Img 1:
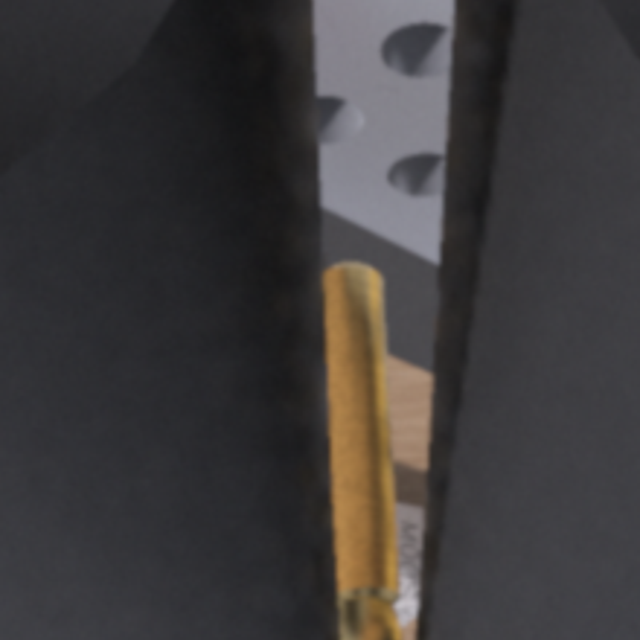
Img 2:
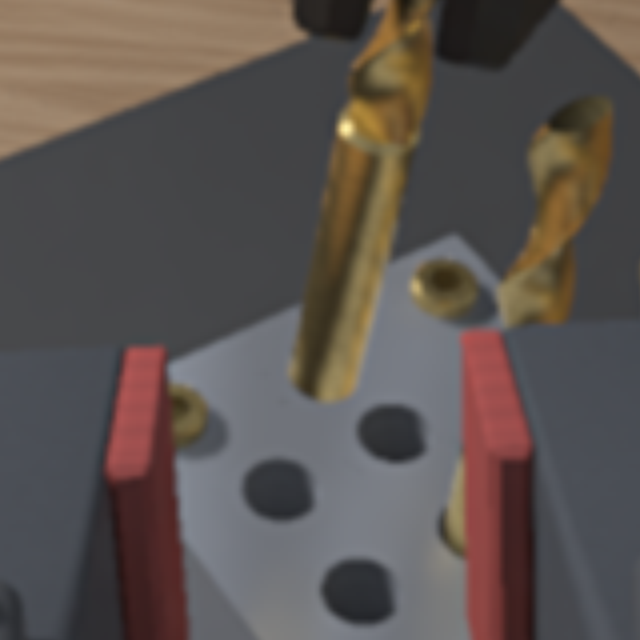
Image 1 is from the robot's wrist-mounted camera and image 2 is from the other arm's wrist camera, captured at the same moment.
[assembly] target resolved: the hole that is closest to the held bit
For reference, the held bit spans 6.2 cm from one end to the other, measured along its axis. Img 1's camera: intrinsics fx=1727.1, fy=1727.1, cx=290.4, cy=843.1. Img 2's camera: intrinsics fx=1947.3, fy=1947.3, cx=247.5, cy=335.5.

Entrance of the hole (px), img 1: (323, 120)
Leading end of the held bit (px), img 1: (348, 277)
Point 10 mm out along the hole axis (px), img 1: (321, 230)
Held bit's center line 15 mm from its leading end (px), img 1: (357, 451)
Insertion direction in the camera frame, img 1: [0.02, -0.98, 0.20]
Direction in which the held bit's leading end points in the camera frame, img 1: [-0.04, -0.98, 0.21]
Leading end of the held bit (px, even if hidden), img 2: (322, 379)
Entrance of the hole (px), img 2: (280, 489)
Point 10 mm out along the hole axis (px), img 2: (288, 415)
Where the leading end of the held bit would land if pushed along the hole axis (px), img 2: (308, 490)
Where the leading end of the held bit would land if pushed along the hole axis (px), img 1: (350, 115)

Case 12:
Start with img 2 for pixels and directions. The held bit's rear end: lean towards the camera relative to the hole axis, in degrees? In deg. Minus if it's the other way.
0

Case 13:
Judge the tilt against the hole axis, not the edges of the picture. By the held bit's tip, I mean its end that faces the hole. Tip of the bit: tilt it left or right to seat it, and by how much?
Right by 3°

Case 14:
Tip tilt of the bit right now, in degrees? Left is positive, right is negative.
+3°

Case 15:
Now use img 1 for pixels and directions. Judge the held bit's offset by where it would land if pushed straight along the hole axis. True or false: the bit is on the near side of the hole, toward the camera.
True
